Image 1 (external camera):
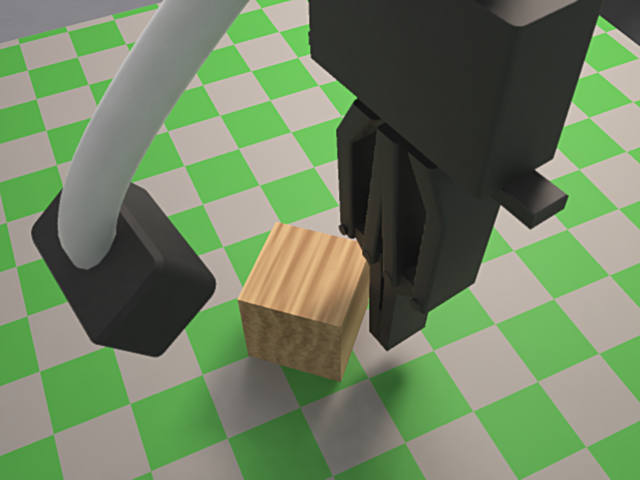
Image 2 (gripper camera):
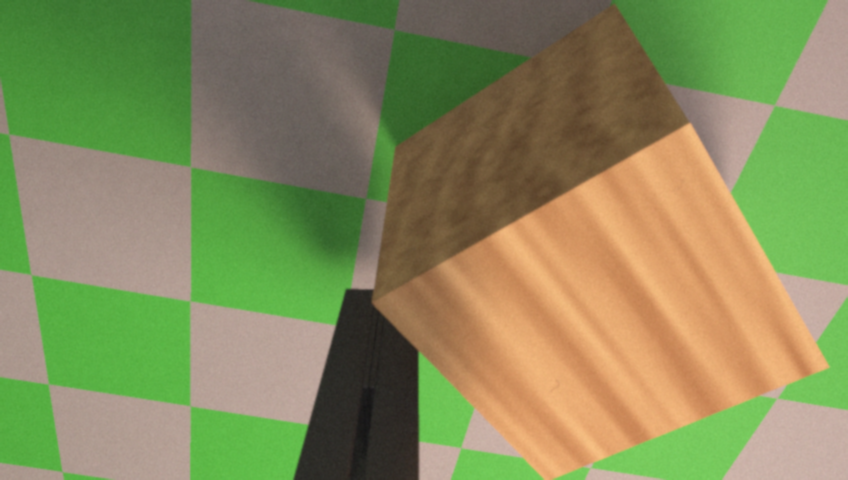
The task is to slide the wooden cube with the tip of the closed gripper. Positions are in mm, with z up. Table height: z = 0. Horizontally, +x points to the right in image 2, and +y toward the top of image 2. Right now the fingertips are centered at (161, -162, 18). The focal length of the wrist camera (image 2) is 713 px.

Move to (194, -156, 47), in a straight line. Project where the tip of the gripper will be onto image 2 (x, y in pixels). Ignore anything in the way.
(603, 450)

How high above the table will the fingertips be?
47 mm

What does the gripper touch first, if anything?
The wooden cube
